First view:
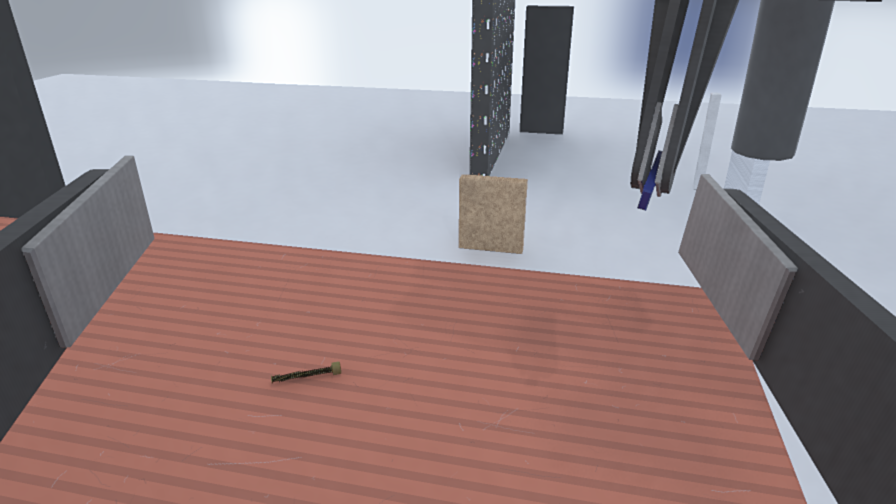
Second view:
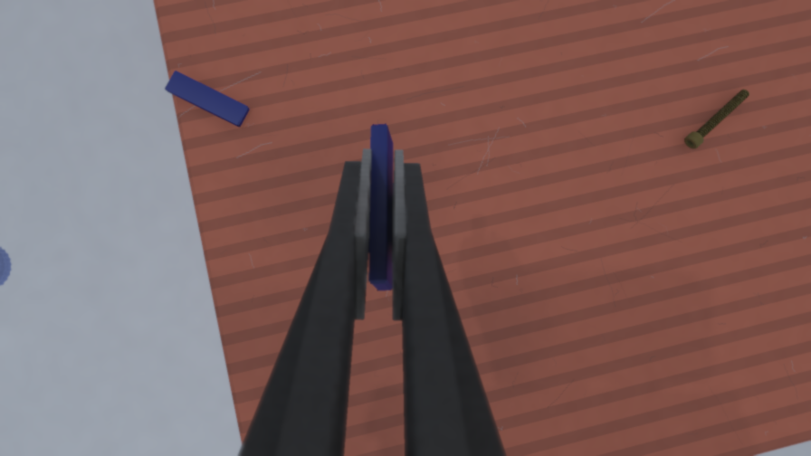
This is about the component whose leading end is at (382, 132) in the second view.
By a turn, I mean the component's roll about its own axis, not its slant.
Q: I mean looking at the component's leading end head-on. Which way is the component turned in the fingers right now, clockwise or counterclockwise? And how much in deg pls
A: 9° clockwise
